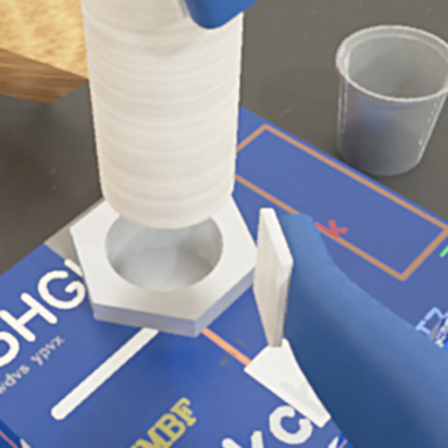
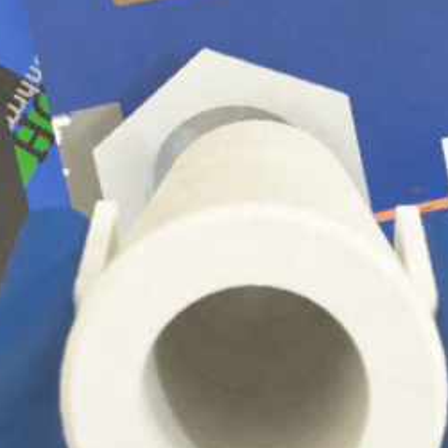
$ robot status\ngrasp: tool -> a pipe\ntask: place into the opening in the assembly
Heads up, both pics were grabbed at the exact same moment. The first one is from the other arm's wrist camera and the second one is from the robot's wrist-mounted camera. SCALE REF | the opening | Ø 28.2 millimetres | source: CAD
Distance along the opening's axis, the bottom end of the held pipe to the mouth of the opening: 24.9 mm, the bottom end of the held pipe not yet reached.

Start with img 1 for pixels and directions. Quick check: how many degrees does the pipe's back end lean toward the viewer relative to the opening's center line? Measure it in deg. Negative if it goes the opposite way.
0

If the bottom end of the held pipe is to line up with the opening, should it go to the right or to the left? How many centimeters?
Left, 0.12 cm

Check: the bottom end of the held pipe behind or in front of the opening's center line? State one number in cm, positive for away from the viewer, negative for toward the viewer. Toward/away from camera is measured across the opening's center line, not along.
-0.32

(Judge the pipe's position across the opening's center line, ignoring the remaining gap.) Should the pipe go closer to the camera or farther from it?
Farther
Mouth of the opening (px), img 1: (163, 243)
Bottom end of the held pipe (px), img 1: (167, 179)
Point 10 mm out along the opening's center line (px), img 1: (162, 214)
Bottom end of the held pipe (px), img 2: (257, 221)
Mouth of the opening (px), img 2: (236, 196)
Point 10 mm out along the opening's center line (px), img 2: (234, 203)
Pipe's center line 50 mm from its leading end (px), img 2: (256, 280)
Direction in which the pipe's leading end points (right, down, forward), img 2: [-0.01, -0.13, 0.99]
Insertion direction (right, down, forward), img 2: [-0.01, -0.13, 0.99]
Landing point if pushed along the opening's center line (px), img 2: (257, 201)
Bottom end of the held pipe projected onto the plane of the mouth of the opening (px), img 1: (169, 253)

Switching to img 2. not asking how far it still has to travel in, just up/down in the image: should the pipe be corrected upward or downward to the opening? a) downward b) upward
b

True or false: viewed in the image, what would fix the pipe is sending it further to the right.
False
